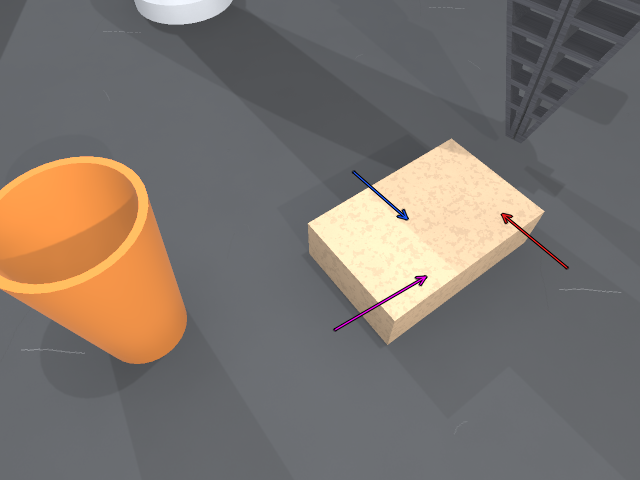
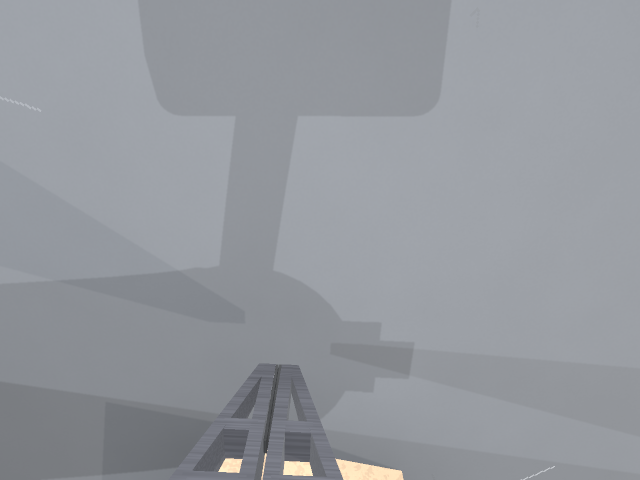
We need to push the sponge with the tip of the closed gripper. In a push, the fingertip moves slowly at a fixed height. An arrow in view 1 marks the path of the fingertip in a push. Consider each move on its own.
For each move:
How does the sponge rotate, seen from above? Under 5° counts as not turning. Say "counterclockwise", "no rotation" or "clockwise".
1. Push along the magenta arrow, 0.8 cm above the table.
counterclockwise
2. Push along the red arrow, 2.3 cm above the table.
counterclockwise
